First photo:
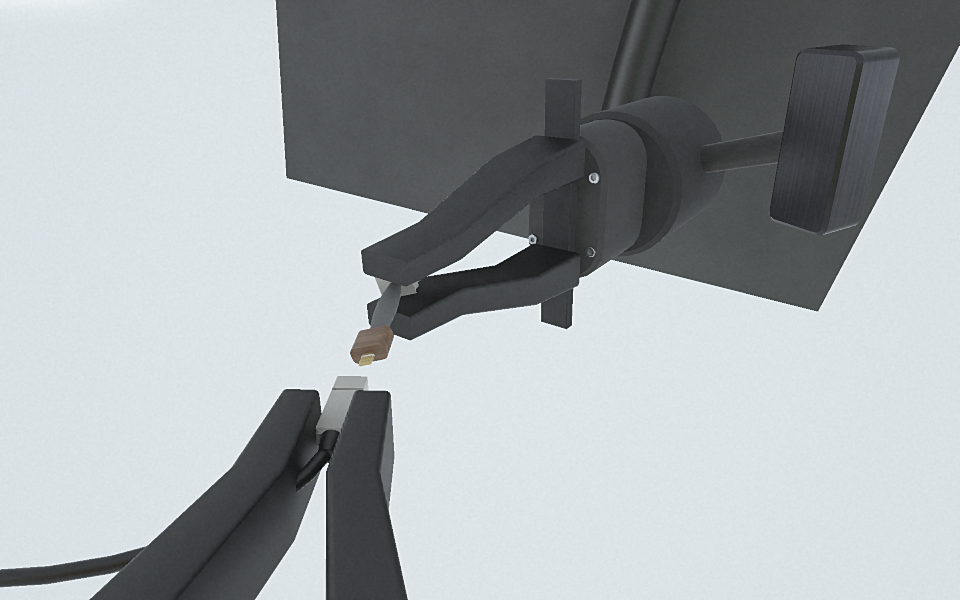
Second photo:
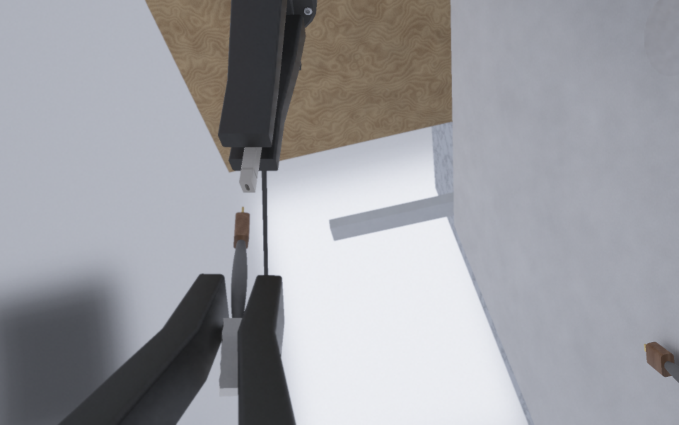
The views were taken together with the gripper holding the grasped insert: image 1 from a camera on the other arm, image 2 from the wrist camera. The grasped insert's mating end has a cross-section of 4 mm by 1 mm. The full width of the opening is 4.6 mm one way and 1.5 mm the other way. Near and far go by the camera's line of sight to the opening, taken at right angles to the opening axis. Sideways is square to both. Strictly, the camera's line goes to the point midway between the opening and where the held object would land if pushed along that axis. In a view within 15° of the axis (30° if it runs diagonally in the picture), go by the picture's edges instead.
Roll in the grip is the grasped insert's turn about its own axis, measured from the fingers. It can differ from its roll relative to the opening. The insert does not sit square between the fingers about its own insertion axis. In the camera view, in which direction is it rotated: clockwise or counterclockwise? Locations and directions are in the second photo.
Clockwise

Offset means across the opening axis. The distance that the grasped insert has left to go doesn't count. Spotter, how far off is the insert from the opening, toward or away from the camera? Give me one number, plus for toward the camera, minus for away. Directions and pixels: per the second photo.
+1 mm

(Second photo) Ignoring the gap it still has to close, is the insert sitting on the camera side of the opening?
Yes

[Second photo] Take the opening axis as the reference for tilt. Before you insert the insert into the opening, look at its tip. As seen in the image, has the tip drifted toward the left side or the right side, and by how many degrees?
The left side, 5 degrees

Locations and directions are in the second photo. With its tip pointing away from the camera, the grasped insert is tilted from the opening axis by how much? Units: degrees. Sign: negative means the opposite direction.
5

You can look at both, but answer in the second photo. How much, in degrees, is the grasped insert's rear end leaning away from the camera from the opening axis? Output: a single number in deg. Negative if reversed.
-5

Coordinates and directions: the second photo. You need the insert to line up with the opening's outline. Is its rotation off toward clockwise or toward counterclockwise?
It's off toward clockwise.

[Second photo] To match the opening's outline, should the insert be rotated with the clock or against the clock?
against

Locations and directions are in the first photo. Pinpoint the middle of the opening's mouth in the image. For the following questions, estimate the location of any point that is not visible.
(352, 384)

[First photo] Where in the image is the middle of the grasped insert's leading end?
(364, 364)

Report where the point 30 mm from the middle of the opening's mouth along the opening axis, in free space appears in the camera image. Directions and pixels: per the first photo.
(372, 332)

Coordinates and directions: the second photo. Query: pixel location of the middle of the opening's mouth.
(247, 187)

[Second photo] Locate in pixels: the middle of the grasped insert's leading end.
(242, 209)

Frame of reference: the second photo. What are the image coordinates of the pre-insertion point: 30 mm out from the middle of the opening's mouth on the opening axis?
(236, 256)

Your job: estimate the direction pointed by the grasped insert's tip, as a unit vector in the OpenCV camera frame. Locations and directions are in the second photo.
[-0.07, -0.84, 0.54]

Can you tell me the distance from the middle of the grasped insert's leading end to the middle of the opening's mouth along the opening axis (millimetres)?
11

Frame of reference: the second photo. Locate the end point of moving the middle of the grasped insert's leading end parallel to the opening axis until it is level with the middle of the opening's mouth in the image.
(246, 185)

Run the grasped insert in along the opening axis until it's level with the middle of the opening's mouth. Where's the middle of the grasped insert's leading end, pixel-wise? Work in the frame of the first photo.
(357, 384)
